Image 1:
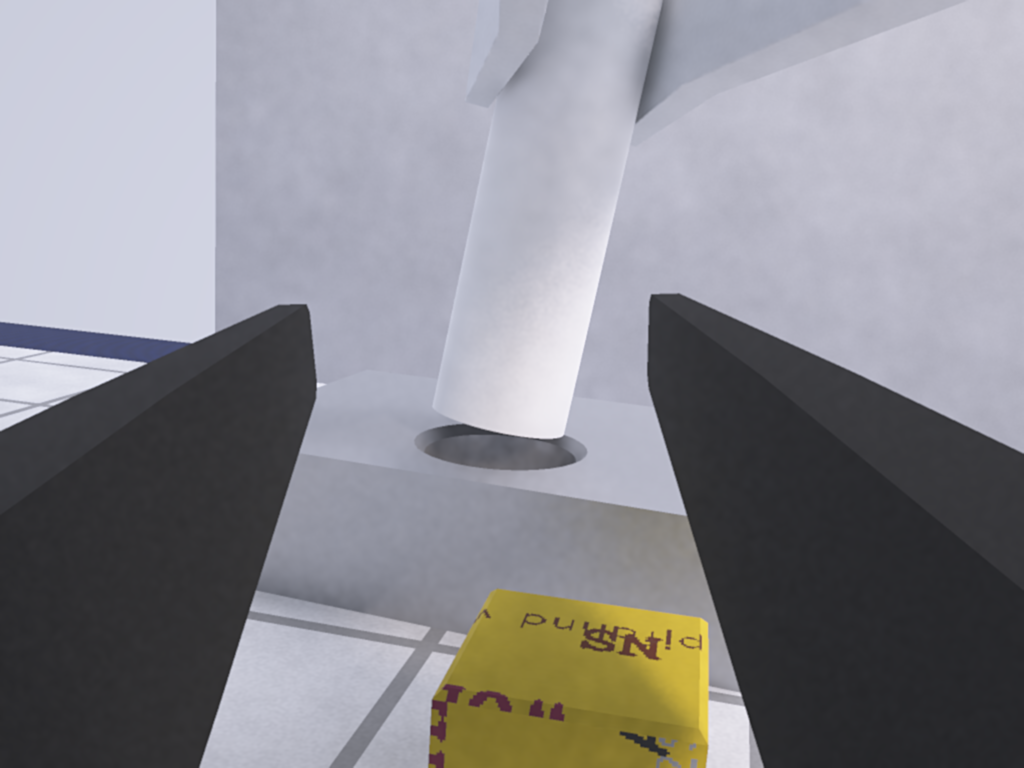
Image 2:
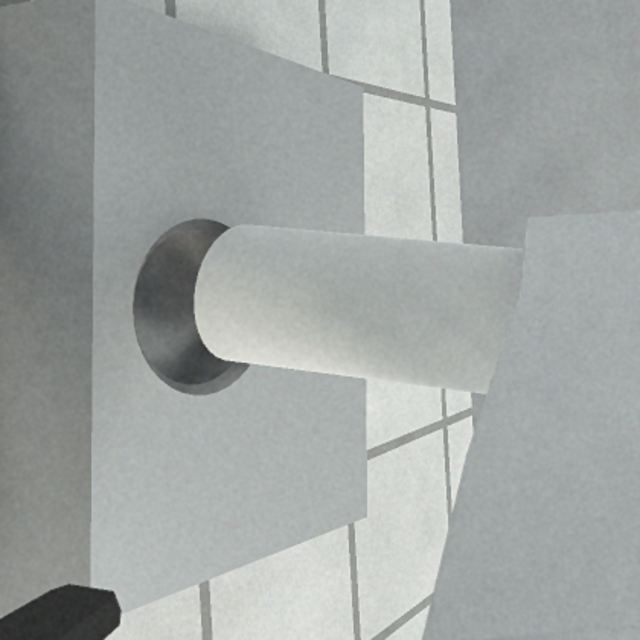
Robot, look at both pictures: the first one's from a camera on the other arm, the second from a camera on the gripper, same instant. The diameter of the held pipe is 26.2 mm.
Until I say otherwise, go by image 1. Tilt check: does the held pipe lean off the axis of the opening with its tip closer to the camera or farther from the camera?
closer
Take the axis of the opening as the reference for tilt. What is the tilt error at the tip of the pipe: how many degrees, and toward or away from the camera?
3° toward the camera
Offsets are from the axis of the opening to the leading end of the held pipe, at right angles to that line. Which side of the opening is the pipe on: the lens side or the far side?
the far side
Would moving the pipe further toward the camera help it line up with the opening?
Yes
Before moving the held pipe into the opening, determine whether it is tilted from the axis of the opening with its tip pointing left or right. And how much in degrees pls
left, 8 degrees
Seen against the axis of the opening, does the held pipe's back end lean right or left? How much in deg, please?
right, 8 degrees
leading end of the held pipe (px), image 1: (498, 419)
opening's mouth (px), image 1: (500, 444)
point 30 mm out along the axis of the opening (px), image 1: (511, 287)
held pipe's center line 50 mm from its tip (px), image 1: (554, 163)
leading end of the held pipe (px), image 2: (241, 292)
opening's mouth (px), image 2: (206, 306)
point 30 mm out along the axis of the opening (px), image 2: (341, 302)
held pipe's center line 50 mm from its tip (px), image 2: (485, 319)
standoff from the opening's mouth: 3.5 mm
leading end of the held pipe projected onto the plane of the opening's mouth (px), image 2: (226, 292)
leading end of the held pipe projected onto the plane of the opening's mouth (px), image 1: (497, 436)
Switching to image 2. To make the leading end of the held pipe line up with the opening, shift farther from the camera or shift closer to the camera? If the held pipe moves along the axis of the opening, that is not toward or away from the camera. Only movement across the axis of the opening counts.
closer
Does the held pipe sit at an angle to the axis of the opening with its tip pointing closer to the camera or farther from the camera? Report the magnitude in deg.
closer, 6 degrees
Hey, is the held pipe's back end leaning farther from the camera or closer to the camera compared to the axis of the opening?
farther
